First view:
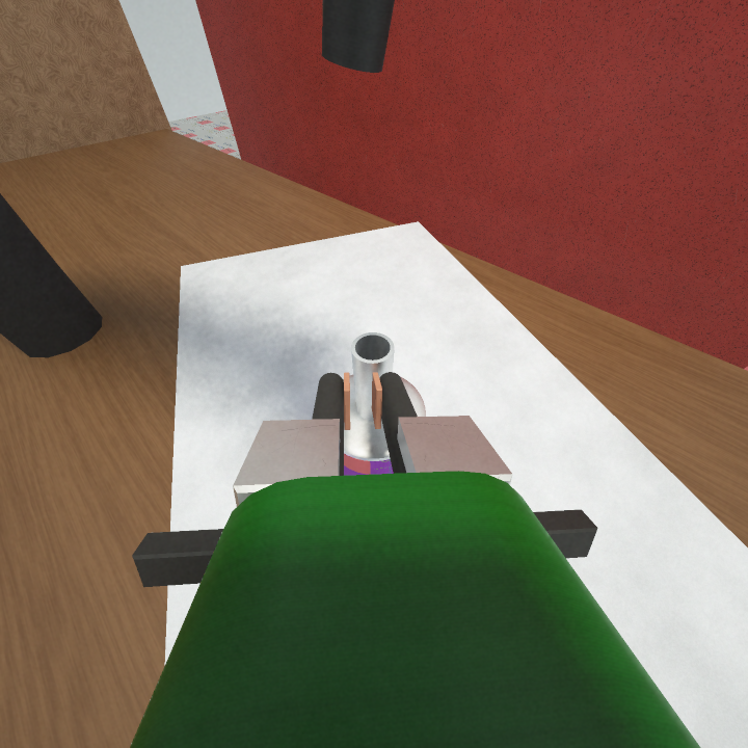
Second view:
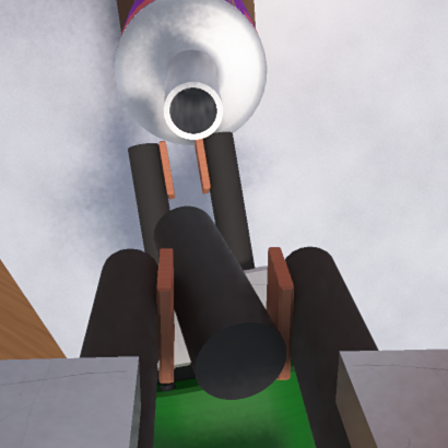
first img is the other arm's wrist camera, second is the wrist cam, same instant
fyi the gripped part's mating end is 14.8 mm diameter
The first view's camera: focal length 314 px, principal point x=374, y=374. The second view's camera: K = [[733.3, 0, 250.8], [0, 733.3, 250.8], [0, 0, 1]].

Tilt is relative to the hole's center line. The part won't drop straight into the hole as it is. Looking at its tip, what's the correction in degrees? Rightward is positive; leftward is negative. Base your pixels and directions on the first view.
+11°
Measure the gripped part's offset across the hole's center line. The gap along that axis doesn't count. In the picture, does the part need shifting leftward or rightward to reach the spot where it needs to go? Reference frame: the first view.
It needs shifting rightward.
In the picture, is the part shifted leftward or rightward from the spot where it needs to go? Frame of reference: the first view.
It's shifted leftward.
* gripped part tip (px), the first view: x=352, y=62
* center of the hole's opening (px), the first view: x=372, y=347
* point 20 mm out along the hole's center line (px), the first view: x=371, y=311
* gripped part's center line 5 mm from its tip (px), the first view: x=355, y=29
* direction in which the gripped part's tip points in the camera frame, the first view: [-0.19, 0.59, 0.79]
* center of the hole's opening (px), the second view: x=193, y=111
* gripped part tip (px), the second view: x=184, y=234
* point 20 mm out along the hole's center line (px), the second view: x=194, y=130
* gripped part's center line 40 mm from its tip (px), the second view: x=232, y=343
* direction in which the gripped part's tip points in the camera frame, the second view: [-0.28, -0.48, 0.83]
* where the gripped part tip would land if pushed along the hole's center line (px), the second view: x=183, y=112
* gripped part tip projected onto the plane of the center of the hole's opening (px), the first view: x=365, y=347
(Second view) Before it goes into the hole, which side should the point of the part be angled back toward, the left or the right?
It should be angled back toward the right.
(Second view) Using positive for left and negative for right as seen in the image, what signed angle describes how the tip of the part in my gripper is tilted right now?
12°
